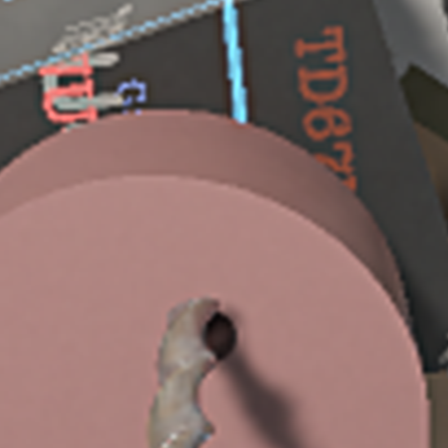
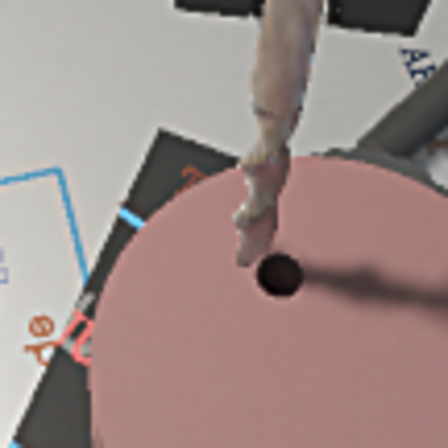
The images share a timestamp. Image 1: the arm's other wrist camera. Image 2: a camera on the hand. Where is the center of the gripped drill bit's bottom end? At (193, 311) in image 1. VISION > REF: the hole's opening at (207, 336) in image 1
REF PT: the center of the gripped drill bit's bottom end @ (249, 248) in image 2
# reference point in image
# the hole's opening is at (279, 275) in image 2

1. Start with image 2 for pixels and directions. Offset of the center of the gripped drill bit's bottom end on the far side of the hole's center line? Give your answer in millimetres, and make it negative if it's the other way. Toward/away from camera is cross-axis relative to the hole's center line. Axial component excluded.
1.2
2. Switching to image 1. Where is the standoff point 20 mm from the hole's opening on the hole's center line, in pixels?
(202, 406)
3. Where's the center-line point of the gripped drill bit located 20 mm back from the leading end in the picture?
(186, 380)
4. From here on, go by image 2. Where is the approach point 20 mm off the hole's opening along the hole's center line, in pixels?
(292, 218)
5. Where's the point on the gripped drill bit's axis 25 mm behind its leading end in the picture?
(262, 172)
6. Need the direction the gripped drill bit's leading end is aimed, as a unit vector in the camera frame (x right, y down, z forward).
[0.02, 0.55, 0.83]
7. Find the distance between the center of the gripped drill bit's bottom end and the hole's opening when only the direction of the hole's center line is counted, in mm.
4.5 mm
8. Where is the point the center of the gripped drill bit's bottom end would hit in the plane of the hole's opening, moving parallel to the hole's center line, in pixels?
(247, 260)
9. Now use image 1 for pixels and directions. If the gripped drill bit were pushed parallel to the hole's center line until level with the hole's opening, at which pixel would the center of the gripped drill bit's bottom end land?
(194, 297)
